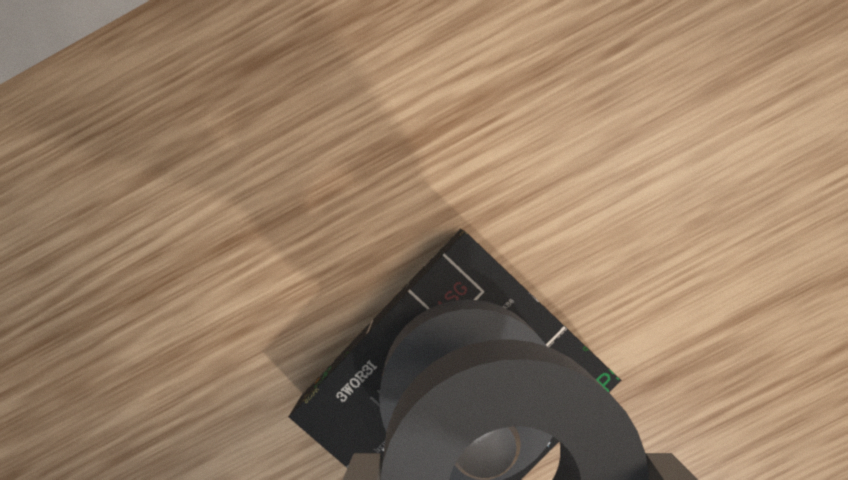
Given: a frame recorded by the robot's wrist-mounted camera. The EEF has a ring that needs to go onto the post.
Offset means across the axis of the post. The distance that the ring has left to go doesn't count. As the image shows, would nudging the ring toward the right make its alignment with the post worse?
Yes
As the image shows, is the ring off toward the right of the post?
Yes
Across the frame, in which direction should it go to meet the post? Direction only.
left
